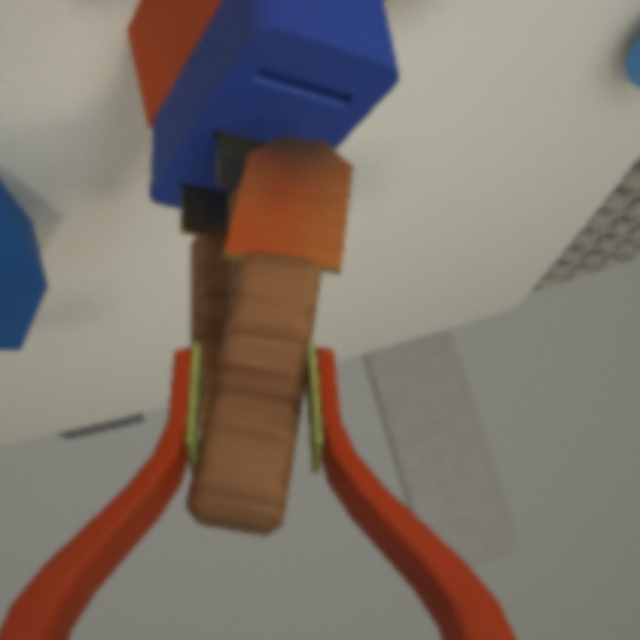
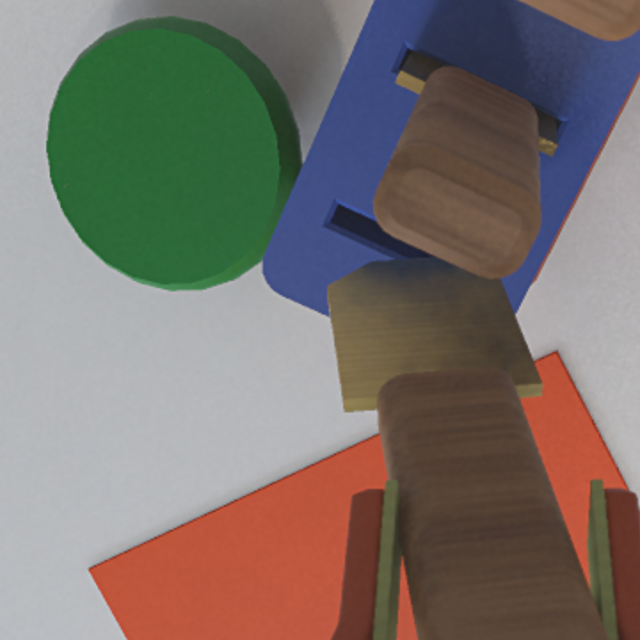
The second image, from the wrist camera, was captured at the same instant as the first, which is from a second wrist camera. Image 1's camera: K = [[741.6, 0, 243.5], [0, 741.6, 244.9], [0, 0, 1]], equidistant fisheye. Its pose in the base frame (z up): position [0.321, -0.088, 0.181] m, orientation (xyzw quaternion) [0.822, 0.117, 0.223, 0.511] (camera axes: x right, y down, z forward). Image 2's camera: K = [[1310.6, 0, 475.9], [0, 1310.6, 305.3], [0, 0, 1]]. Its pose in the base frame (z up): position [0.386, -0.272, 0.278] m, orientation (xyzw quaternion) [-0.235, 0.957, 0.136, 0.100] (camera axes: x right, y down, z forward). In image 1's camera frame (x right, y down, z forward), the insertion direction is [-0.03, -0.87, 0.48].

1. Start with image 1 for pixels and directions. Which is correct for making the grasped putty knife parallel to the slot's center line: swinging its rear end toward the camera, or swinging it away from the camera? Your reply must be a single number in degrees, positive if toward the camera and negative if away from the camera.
-11
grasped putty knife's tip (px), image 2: (407, 261)
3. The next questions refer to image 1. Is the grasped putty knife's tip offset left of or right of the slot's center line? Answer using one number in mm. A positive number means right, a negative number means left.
-1
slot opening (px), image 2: (408, 248)
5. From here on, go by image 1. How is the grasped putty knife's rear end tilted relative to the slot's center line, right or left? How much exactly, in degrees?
10 deg left
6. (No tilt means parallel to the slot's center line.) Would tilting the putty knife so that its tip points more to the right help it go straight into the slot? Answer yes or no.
no
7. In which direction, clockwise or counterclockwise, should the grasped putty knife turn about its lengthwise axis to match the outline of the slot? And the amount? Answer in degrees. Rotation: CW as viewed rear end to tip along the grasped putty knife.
25 deg clockwise
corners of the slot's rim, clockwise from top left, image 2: (337, 204), (487, 273), (478, 292), (328, 223)
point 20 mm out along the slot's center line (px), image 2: (396, 286)
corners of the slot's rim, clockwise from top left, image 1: (261, 70), (352, 98), (346, 106), (255, 78)
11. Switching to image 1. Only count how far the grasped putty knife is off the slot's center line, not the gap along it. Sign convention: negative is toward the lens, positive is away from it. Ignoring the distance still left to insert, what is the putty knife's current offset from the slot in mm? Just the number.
2
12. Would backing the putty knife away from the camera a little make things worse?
Yes
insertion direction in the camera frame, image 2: [0.04, -0.32, 0.95]
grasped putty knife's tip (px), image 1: (304, 140)
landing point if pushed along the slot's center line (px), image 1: (300, 94)
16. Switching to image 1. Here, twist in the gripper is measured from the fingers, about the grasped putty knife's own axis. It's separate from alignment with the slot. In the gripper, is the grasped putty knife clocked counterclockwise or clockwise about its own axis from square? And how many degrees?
1 deg clockwise
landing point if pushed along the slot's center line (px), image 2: (415, 235)
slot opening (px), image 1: (305, 88)
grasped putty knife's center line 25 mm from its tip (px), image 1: (291, 215)
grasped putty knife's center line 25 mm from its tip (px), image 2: (429, 343)
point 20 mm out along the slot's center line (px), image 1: (311, 151)
